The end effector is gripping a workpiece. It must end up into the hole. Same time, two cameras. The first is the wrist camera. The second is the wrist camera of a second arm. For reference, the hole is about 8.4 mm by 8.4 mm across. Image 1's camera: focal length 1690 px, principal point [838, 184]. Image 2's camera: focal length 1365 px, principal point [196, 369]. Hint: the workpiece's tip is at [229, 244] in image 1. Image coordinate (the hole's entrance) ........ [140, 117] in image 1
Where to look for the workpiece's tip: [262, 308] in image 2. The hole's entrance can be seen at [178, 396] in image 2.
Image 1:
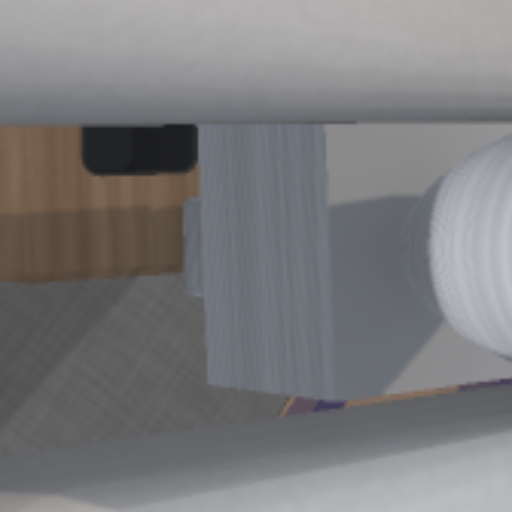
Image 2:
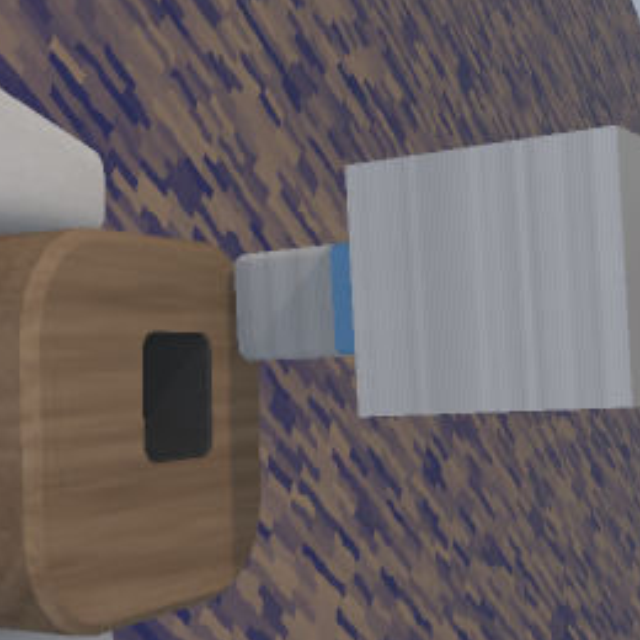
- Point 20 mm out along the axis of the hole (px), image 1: [256, 113]
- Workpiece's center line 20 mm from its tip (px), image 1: [362, 245]
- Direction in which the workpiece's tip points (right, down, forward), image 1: [-0.72, 0.02, 0.69]
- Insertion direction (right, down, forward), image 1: [-0.69, -0.01, 0.72]
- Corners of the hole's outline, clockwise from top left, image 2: [144, 335], [208, 336], [211, 452], [146, 460]
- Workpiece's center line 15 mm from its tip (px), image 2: [448, 292]
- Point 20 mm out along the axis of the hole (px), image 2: [451, 395]
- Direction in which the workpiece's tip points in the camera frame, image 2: [-0.83, 0.05, 0.55]
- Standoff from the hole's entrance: 1.2 mm
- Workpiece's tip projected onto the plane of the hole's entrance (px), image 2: [248, 309]
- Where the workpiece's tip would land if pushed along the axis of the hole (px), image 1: [223, 243]

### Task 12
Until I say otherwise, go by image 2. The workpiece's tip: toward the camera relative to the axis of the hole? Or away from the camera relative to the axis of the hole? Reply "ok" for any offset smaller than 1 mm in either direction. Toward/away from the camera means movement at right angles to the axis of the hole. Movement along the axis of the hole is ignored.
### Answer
Away

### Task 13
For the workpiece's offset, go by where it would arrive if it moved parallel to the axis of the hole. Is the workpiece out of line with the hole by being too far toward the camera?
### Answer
No

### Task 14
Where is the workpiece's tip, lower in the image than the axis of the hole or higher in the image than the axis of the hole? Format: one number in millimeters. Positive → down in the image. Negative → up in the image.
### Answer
-6.2

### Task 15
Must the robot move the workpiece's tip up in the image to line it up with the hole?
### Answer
No

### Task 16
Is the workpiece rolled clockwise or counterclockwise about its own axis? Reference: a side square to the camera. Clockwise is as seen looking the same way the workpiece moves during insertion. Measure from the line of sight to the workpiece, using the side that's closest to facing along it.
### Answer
Clockwise

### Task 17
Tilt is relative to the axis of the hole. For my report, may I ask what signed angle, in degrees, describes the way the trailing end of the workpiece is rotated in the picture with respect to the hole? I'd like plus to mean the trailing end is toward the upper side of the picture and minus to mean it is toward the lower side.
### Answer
+2°

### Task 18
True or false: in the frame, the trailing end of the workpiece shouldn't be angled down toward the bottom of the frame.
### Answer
False

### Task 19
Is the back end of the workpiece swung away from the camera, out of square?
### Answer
No

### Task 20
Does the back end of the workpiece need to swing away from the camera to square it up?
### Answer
Yes

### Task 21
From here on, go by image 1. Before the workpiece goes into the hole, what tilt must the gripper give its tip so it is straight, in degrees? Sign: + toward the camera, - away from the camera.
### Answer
-2°

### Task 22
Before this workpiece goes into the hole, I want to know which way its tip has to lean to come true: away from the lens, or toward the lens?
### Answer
Away from the lens
